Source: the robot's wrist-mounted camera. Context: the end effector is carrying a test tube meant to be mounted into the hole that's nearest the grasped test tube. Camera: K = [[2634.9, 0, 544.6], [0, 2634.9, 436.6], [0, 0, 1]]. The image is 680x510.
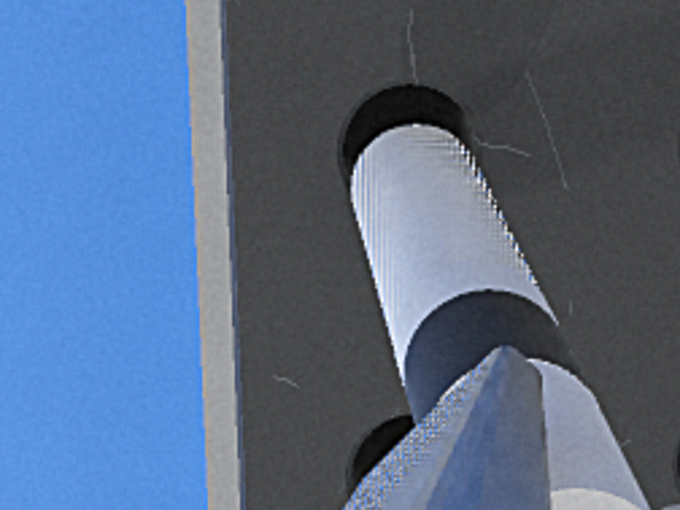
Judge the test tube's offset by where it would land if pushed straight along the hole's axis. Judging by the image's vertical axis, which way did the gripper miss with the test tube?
Down
